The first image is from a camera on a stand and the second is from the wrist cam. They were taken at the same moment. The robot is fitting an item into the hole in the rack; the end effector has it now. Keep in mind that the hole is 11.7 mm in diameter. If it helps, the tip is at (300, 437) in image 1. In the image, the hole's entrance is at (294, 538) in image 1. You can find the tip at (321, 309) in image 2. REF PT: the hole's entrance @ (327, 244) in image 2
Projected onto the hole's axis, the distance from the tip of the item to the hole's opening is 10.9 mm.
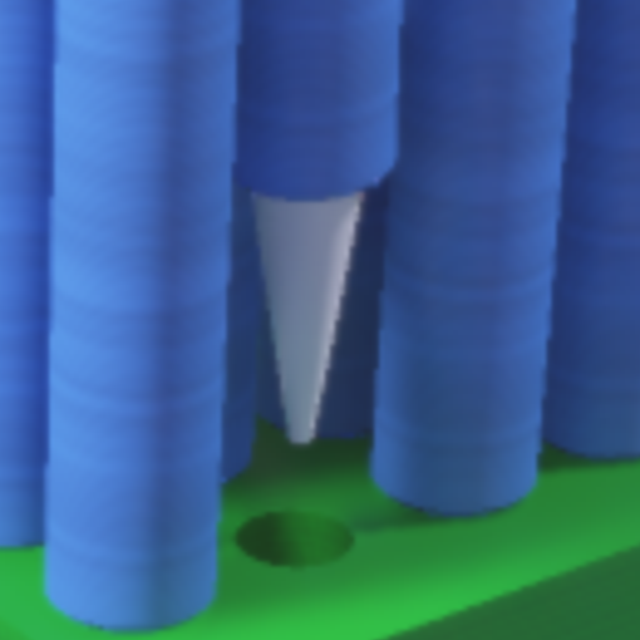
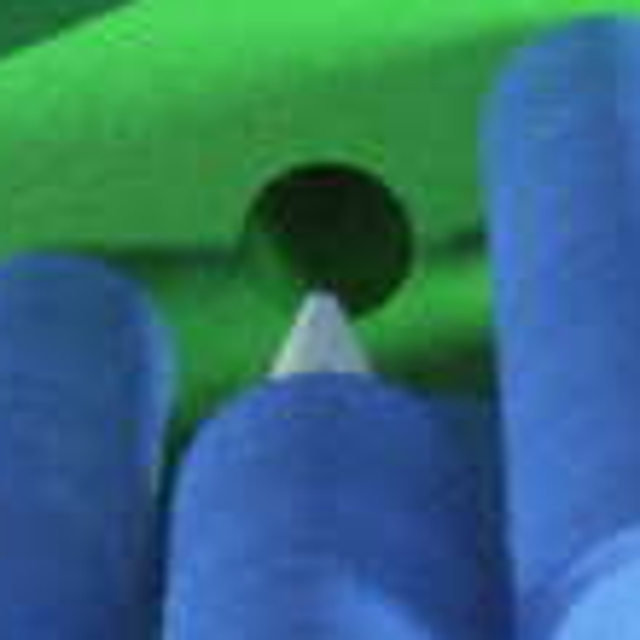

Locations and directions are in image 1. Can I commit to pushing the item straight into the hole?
Yes. It's lined up and straight, so push it straight in.
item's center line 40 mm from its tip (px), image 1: (309, 46)
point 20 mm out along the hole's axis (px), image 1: (303, 351)
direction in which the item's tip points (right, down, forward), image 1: [0.04, 0.77, 0.64]
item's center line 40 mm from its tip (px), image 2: (326, 600)
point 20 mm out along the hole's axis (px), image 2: (319, 366)
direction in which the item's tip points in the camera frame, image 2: [0.00, -0.28, 0.96]
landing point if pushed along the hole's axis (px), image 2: (325, 245)
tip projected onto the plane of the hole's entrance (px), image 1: (295, 538)
